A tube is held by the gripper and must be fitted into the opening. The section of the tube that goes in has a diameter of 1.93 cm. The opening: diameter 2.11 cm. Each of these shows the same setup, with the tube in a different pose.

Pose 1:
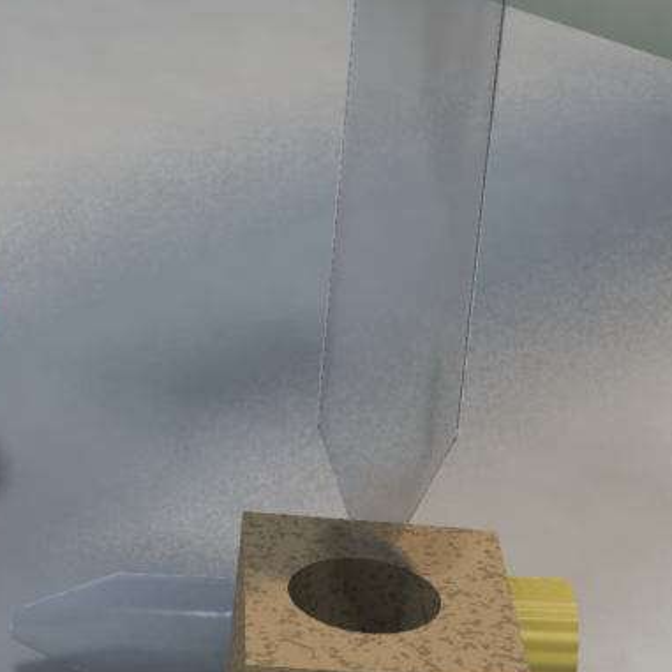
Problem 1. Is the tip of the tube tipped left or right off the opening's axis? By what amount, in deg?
Right, 1.6°

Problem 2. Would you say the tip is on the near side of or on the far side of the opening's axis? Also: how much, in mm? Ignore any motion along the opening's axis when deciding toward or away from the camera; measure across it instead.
Far side, 5 mm

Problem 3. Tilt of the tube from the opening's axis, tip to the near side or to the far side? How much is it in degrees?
Near side, 4.7°

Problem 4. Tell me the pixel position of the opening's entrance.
(364, 594)

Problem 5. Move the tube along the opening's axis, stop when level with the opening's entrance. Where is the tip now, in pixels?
(371, 579)

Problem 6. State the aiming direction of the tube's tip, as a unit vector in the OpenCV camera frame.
[-0.09, 0.95, 0.31]

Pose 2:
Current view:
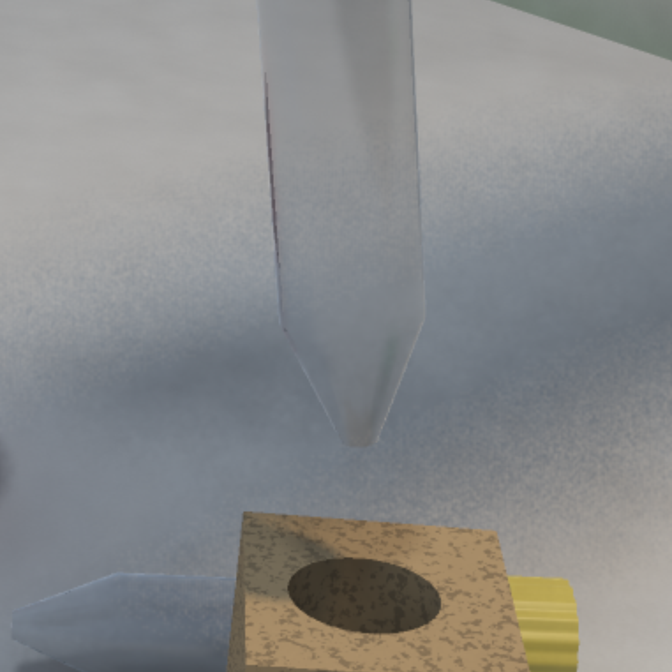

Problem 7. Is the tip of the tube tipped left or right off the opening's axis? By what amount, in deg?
Right, 9.7°

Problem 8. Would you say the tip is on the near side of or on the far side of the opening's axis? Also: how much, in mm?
Far side, 2 mm

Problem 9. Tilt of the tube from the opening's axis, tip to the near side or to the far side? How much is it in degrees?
Near side, 2.6°

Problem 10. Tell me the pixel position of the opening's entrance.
(364, 594)

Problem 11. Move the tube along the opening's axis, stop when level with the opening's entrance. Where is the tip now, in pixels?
(341, 583)

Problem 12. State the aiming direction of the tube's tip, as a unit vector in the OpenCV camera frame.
[0.06, 0.94, 0.34]

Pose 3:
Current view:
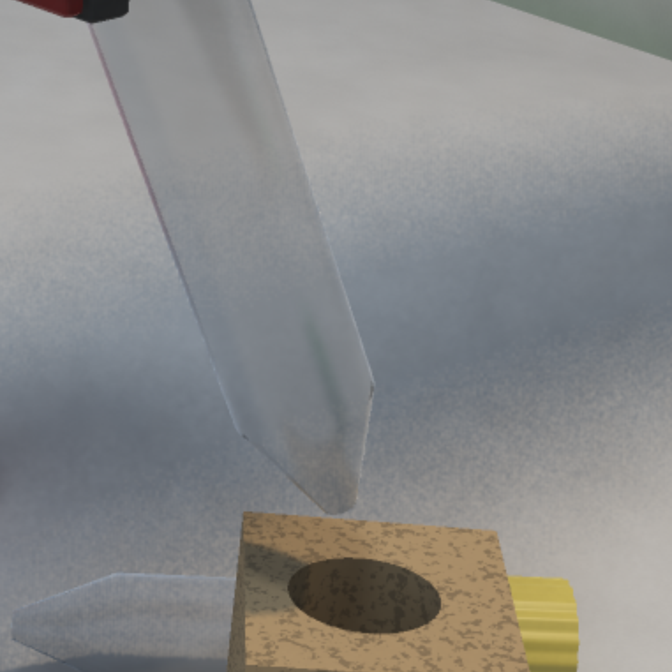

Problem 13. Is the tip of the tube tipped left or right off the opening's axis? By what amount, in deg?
Right, 21.1°

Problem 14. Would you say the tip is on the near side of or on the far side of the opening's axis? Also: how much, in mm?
Far side, 3 mm

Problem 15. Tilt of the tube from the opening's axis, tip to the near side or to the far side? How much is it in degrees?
Far side, 11.6°

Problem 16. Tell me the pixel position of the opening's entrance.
(364, 594)

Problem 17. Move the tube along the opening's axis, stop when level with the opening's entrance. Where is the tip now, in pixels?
(329, 580)

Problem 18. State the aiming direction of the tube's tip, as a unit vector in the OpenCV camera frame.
[0.27, 0.81, 0.52]

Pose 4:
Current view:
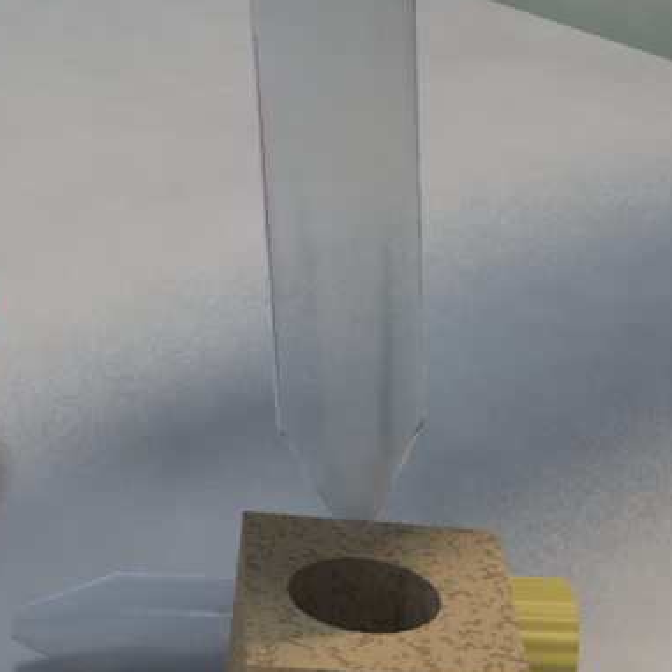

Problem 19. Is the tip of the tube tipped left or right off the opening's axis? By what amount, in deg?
Right, 7.7°

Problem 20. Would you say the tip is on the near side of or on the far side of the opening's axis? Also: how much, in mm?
Near side, 2 mm

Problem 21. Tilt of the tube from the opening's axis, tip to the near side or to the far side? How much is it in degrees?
Far side, 11.5°

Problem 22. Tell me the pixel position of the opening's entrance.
(364, 594)

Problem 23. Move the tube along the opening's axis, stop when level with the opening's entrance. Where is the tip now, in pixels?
(346, 598)

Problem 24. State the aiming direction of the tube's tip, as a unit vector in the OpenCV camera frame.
[0.04, 0.83, 0.56]

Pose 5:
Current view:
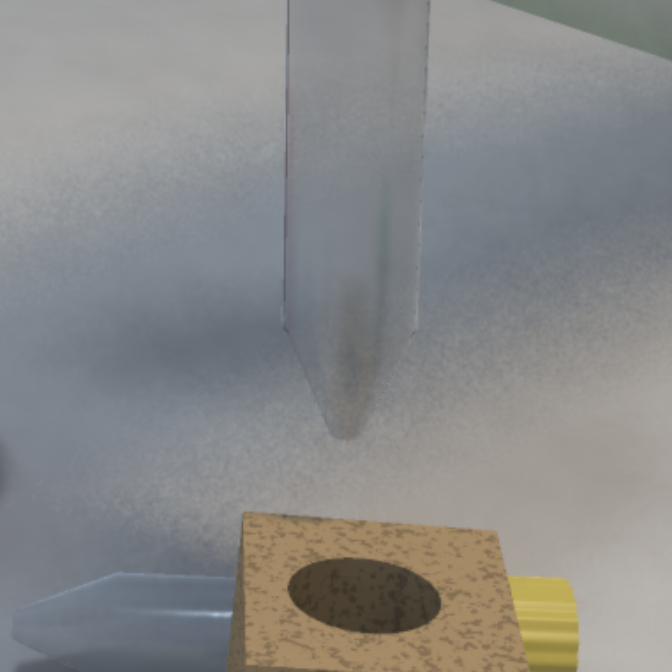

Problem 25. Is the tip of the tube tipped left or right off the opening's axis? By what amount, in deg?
Right, 4.9°

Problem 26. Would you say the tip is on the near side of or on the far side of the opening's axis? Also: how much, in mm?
Far side, 28 mm

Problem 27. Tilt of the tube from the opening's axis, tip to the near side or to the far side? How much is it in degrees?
Far side, 2.0°

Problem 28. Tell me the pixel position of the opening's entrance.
(364, 594)

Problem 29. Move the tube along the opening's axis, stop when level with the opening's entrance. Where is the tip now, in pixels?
(338, 500)

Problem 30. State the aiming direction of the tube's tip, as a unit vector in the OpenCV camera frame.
[-0.02, 0.91, 0.42]

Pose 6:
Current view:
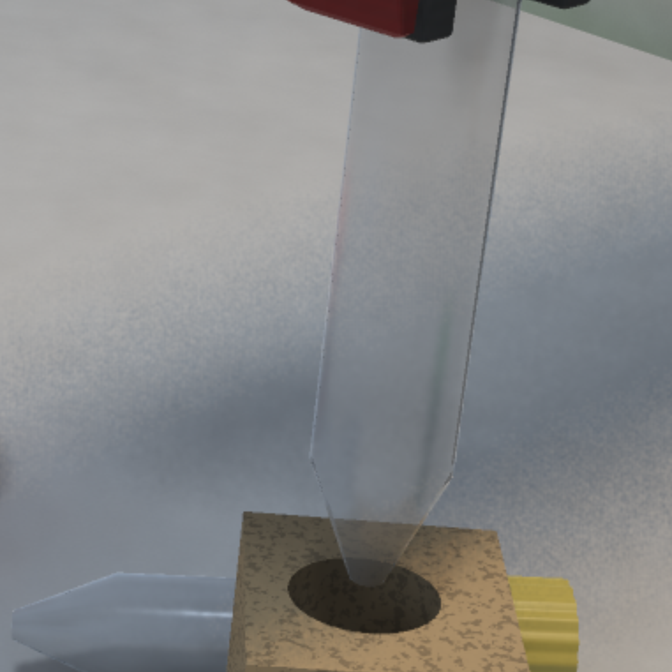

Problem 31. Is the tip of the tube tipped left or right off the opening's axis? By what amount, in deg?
0.0°

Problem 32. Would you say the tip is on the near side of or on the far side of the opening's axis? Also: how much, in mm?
0 mm

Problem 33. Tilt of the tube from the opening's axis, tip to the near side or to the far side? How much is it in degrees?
0.0°

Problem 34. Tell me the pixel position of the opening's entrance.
(364, 594)

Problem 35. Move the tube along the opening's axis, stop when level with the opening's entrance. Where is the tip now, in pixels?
(364, 594)

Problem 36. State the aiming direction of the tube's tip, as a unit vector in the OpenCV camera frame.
[-0.11, 0.92, 0.39]

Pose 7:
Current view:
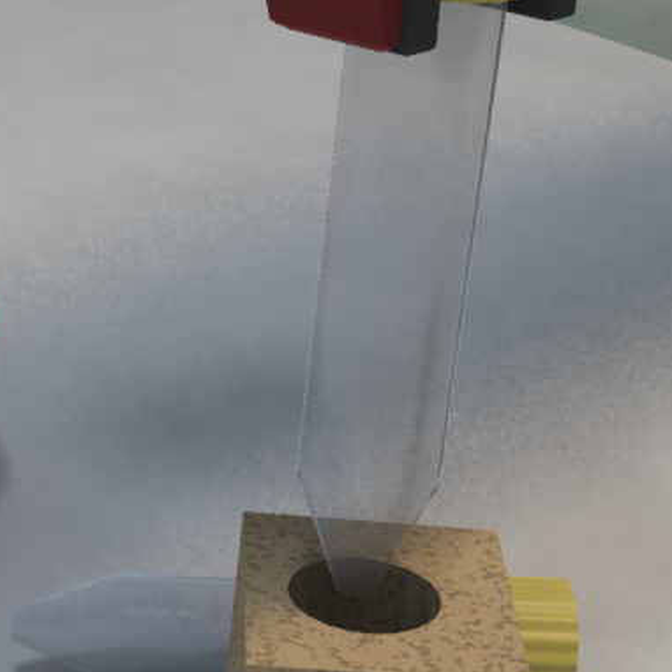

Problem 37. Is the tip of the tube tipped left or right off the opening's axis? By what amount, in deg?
0.0°

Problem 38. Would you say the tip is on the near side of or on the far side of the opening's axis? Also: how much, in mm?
Far side, 1 mm

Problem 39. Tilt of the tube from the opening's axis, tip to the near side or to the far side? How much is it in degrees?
0.0°

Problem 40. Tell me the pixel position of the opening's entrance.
(364, 594)

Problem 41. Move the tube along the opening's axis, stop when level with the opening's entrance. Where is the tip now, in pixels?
(353, 589)

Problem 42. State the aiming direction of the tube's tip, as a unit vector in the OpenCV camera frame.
[-0.11, 0.92, 0.39]

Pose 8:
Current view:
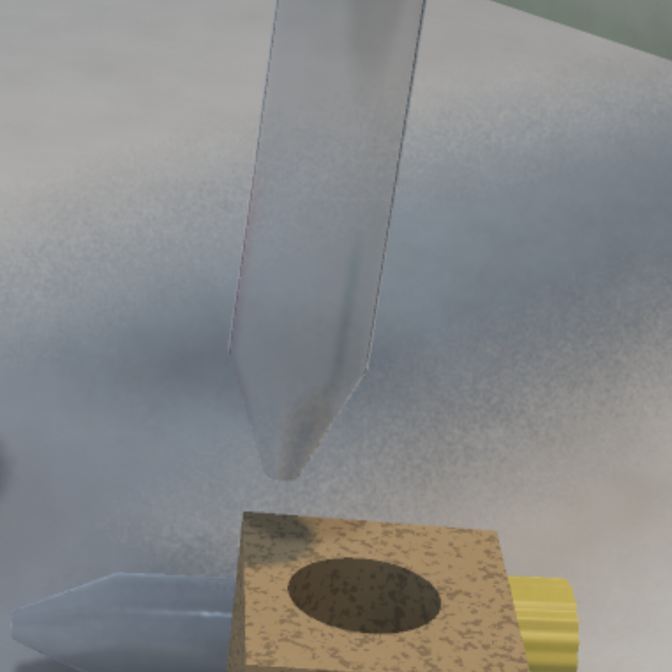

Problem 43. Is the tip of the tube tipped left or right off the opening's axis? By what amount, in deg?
Left, 1.8°

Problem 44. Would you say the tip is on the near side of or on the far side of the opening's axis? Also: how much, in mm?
Far side, 11 mm

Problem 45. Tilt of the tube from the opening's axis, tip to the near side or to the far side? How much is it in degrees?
Near side, 4.4°

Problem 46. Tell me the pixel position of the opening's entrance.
(364, 594)

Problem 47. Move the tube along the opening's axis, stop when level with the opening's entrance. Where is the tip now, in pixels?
(272, 546)

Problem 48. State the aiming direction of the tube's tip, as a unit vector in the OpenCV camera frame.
[-0.15, 0.94, 0.31]
